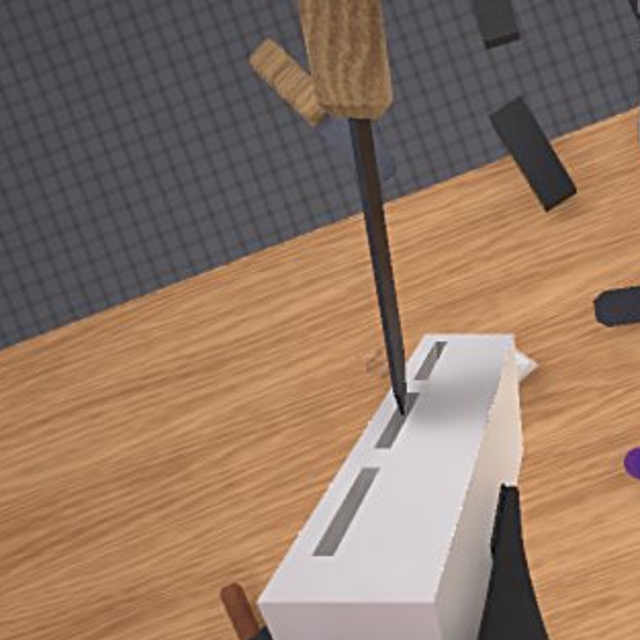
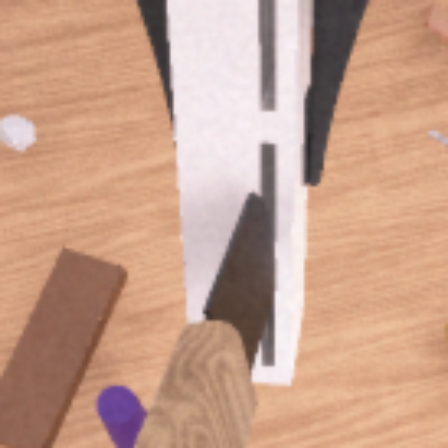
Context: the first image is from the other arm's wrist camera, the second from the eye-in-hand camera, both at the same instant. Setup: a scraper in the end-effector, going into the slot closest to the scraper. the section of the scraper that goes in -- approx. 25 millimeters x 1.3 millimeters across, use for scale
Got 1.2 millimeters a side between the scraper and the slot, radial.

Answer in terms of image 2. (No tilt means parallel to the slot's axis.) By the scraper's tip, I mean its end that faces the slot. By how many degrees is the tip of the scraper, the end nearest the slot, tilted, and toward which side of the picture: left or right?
2° to the right

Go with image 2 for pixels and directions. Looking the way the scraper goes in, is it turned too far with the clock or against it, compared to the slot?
Against it

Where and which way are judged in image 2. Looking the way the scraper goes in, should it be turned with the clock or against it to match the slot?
With it

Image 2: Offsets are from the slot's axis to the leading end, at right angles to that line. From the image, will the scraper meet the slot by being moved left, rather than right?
Yes

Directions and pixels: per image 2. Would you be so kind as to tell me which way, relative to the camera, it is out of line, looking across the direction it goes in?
Away from the camera

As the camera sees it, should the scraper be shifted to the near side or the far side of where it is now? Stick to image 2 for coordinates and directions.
the near side

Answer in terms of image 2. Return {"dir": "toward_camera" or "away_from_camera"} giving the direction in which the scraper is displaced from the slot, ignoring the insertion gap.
{"dir": "away_from_camera"}
